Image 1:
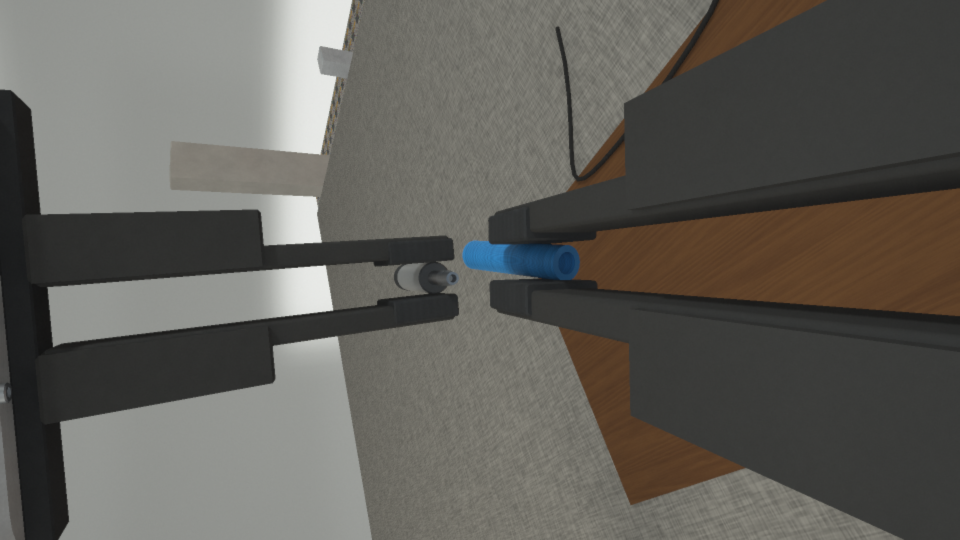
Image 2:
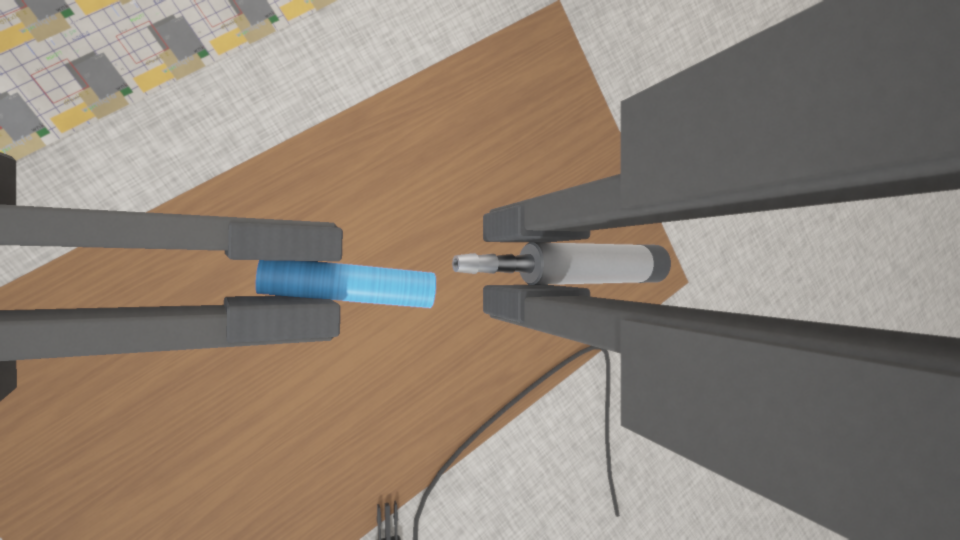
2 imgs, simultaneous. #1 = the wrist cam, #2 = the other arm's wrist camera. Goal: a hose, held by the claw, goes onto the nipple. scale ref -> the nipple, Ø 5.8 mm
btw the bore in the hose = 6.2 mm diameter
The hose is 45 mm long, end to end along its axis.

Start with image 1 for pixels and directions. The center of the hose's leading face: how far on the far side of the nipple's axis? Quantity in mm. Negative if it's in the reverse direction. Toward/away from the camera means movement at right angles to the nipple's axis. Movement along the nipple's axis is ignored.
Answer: +7
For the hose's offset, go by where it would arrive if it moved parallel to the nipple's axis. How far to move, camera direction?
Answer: 7 mm toward the camera.
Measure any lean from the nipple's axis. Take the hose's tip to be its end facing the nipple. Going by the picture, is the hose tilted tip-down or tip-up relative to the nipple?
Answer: tip-up
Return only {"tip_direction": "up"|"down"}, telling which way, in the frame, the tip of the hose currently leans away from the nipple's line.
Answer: {"tip_direction": "up"}
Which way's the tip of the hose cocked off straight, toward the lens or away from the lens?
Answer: Toward
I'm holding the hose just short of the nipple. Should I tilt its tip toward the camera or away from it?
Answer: Away from the camera.
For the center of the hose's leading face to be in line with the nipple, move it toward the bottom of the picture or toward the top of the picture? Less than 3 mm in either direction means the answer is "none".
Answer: down
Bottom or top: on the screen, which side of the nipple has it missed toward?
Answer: top
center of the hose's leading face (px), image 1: [474, 254]
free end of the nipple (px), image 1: [452, 278]
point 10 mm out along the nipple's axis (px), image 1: [461, 278]
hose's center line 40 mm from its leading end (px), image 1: [552, 261]
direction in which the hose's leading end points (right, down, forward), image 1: [-0.56, -0.07, 0.83]
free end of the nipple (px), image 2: [455, 263]
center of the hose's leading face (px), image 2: [432, 290]
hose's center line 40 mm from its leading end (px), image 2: [282, 276]
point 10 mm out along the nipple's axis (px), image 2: [421, 263]
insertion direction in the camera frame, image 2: [0.87, 0.00, 0.49]
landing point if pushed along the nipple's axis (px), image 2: [444, 290]
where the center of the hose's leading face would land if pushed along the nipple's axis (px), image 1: [470, 255]
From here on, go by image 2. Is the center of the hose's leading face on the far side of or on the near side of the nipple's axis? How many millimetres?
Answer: far side, 8 mm
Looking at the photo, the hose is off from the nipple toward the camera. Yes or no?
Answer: No
